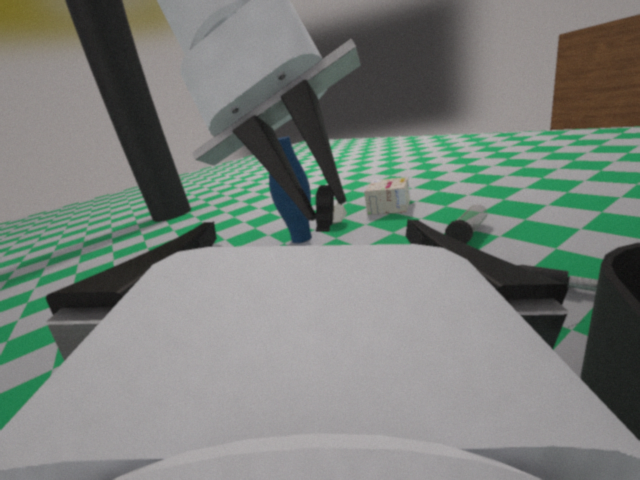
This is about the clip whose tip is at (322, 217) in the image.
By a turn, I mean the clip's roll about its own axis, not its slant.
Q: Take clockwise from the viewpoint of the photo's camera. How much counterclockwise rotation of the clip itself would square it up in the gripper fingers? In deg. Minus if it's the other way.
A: 31

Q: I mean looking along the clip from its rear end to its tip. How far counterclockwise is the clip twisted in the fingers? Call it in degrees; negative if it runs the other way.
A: 31
